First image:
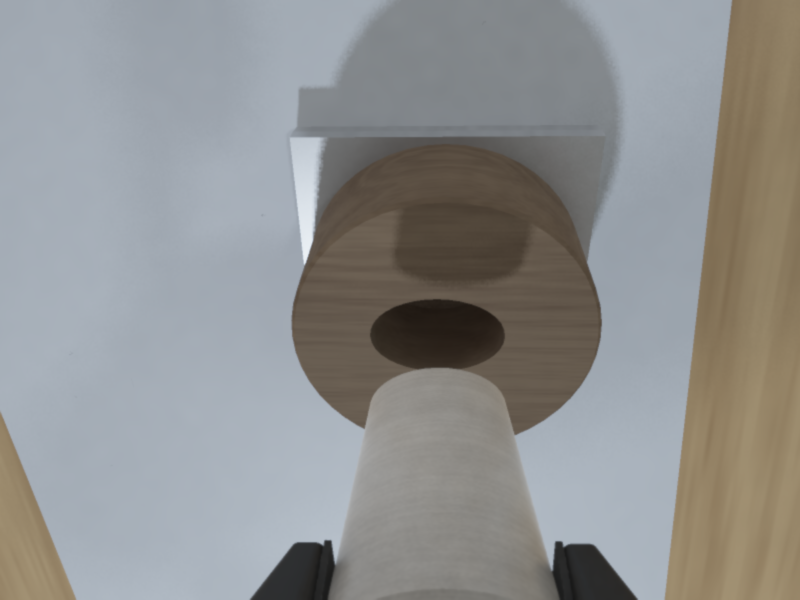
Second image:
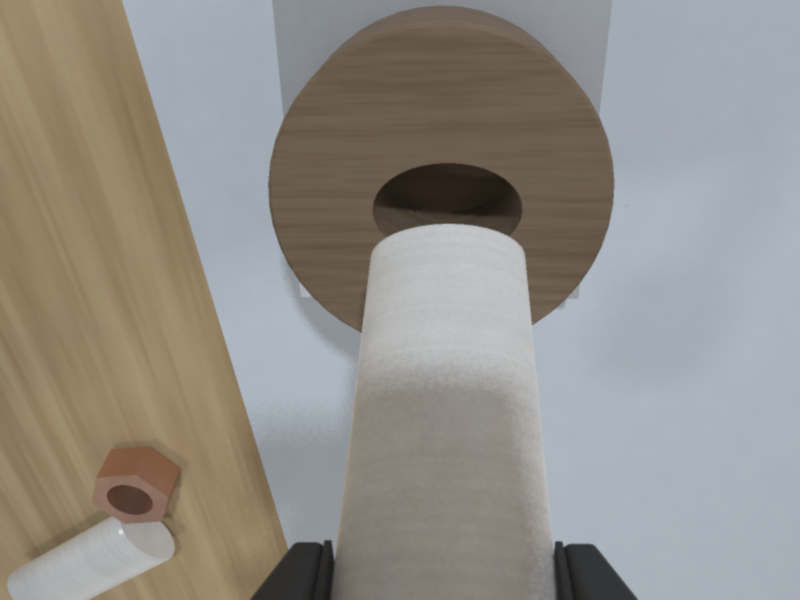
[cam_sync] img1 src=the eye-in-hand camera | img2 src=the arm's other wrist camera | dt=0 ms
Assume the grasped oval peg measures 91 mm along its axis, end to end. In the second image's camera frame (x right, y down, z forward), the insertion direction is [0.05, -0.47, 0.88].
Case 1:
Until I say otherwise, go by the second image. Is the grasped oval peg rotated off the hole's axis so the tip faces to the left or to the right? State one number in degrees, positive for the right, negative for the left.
1.3
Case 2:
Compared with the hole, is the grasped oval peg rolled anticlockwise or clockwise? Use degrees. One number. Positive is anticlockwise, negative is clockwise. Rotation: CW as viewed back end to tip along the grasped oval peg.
1.7
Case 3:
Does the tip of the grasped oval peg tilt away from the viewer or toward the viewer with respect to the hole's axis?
toward
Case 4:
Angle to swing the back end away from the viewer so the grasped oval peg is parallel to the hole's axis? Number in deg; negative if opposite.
-19.5
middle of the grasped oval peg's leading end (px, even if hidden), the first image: (437,405)
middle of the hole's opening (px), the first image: (437,336)
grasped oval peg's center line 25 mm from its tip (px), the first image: (438,447)
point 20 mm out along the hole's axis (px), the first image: (436,379)
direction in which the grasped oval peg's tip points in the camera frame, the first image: [0.04, -0.24, 0.97]
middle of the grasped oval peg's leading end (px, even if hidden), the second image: (447,256)
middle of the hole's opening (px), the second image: (447,211)
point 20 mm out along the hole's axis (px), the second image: (447,240)
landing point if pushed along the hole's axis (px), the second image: (446,209)
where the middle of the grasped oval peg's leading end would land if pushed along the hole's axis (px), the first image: (437,337)
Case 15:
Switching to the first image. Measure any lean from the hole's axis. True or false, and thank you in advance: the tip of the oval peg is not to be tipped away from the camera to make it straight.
True
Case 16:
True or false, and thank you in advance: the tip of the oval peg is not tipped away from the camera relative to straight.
False
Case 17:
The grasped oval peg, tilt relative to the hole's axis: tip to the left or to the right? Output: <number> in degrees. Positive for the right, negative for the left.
-0.7
